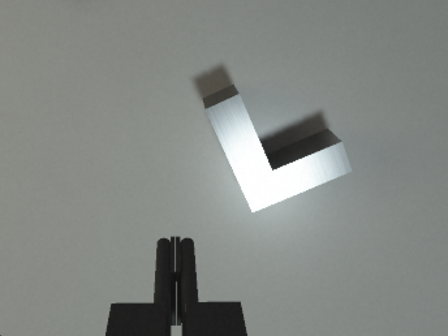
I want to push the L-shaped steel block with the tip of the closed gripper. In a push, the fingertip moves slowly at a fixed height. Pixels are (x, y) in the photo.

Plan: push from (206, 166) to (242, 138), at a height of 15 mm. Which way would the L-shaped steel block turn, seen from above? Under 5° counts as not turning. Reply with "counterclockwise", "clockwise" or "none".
clockwise
